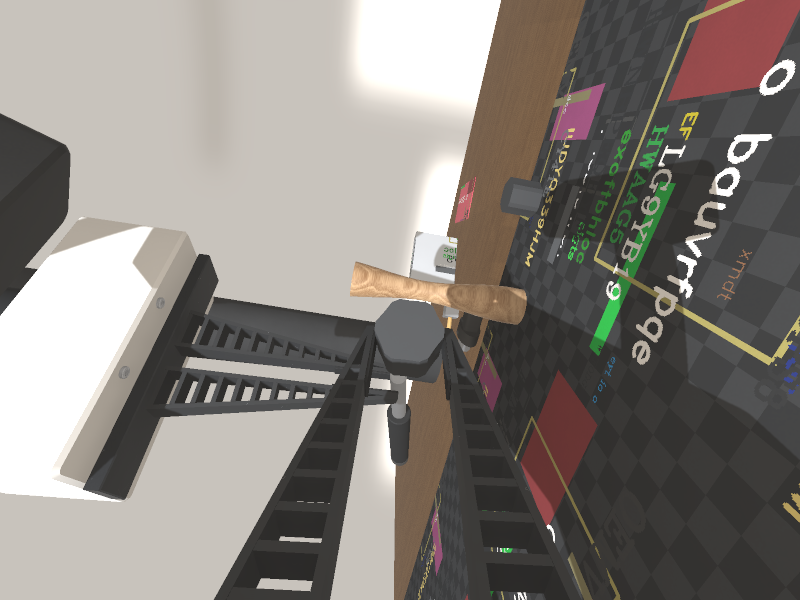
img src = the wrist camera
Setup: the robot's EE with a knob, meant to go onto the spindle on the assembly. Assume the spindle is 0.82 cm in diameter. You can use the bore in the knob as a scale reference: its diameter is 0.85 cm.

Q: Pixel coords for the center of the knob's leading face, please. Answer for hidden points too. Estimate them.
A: (408, 349)
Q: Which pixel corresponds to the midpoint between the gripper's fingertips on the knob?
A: (409, 334)
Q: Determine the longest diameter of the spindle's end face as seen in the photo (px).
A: 14 px
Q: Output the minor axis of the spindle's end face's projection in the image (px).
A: 13 px
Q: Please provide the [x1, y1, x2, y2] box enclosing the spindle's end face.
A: [391, 368, 405, 381]
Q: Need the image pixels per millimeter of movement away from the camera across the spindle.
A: 2.0
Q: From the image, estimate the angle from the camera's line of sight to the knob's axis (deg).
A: 19 degrees
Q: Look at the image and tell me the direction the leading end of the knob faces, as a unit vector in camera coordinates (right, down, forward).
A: [0.01, 0.45, 0.89]
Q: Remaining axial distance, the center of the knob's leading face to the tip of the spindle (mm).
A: 31 mm
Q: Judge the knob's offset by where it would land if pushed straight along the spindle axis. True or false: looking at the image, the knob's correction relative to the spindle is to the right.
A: False
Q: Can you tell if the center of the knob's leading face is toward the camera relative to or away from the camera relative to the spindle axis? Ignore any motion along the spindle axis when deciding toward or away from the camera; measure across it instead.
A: Toward
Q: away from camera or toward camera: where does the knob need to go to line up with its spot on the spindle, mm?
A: away from camera, 2 mm
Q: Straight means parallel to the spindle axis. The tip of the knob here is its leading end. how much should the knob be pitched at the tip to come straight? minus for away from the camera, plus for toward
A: +9°
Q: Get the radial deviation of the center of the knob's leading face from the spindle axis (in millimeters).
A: 5 mm
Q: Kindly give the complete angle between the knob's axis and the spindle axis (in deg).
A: 9 degrees
